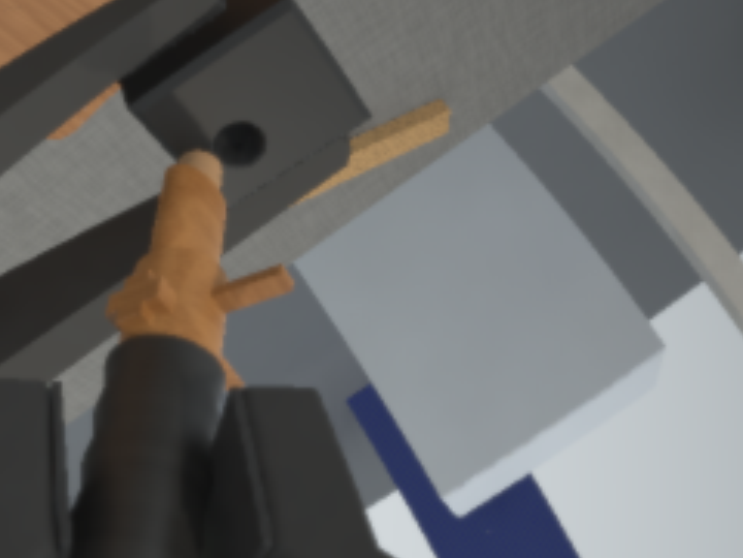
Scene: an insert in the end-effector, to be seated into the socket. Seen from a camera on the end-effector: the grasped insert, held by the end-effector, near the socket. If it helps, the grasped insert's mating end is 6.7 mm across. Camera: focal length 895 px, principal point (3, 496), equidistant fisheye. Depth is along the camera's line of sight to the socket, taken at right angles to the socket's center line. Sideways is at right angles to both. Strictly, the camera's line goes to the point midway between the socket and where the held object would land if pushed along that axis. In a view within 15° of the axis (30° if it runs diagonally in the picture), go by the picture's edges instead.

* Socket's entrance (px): (239, 145)
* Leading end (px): (199, 168)
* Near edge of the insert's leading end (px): (191, 150)
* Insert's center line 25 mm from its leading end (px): (180, 284)
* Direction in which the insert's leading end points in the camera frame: [0.24, -0.83, 0.51]
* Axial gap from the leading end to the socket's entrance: 1 mm
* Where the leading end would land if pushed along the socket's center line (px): (197, 164)
